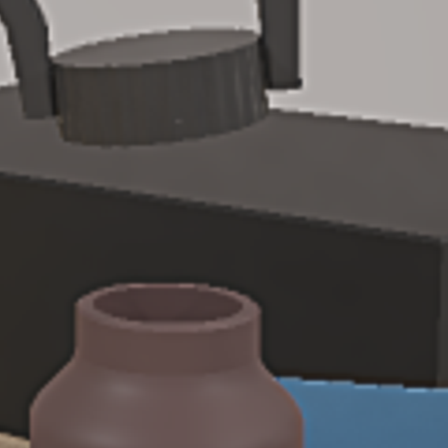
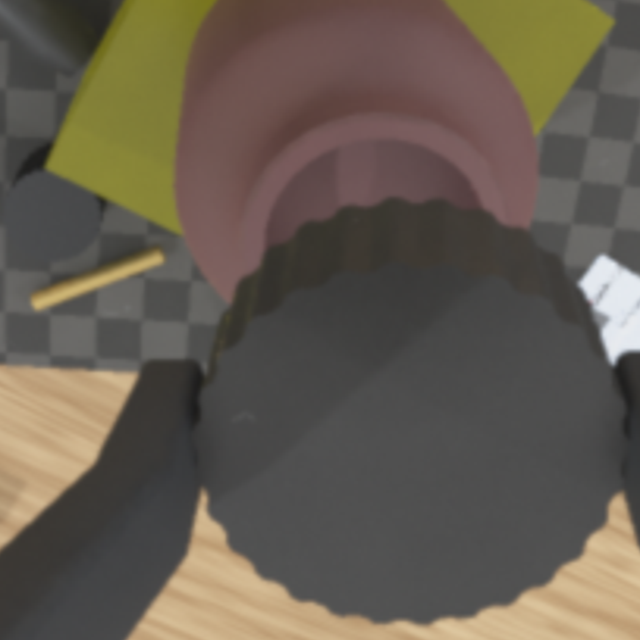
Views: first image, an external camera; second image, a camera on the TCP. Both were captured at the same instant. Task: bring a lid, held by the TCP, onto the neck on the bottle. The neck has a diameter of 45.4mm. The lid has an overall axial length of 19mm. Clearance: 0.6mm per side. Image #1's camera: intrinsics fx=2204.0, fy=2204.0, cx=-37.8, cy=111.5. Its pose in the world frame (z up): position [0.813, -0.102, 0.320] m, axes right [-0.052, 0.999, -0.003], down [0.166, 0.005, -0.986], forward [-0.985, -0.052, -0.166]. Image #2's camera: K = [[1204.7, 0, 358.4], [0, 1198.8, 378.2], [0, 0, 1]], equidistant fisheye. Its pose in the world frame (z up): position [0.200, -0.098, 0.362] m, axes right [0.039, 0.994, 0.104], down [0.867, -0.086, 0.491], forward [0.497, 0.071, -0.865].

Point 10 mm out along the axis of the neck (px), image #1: (167, 265)
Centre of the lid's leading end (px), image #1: (164, 123)
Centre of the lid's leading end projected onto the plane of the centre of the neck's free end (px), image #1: (162, 303)
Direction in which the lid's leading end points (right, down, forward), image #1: [0.13, 0.98, 0.16]
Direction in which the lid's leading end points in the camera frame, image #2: [0.02, -0.50, 0.86]
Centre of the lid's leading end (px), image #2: (408, 380)
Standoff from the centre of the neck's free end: 45.4 mm
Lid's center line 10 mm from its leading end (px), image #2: (409, 420)
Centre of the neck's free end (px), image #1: (167, 304)
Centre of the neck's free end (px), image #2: (377, 245)
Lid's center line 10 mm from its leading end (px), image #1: (159, 83)
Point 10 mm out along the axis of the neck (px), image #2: (384, 270)

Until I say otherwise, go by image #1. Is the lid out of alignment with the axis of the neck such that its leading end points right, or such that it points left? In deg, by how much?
7° right

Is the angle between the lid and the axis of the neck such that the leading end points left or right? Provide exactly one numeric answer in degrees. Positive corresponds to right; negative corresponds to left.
+7
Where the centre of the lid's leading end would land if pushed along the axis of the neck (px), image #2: (369, 244)

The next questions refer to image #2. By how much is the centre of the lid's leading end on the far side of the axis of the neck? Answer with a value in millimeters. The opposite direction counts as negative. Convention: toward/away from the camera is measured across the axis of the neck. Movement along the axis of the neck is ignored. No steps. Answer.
-0.6
